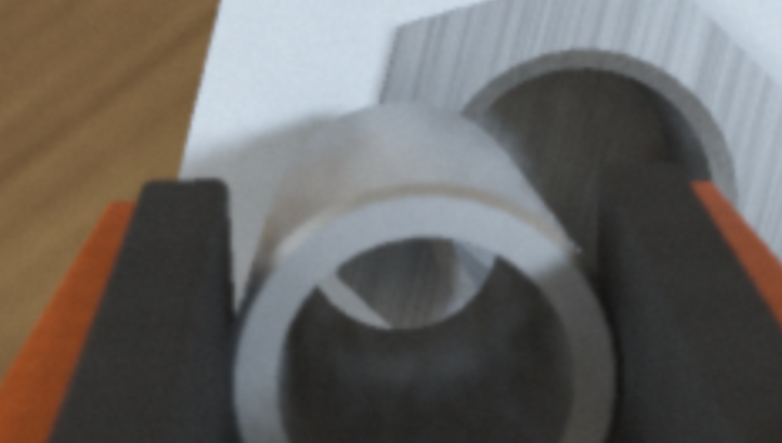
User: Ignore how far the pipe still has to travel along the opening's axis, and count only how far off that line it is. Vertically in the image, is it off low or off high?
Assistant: Low
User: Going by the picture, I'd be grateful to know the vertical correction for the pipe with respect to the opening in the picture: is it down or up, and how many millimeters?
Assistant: Up, 1.2 mm
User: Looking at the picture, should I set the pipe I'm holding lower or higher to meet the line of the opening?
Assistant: higher
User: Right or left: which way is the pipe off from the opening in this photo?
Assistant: It's off to the left.
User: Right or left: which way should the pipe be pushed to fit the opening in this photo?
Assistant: It should be pushed to the right.
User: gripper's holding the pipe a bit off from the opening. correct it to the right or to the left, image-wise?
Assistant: to the right
